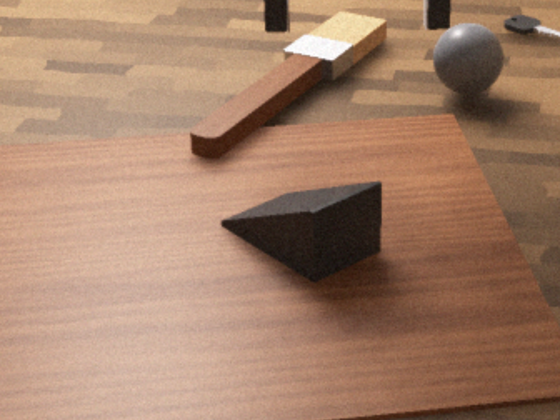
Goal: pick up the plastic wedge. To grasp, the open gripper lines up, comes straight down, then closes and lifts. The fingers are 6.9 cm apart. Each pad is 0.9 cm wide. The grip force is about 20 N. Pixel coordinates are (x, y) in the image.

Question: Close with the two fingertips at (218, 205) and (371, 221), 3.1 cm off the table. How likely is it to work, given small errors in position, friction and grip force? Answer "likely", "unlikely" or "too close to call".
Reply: unlikely
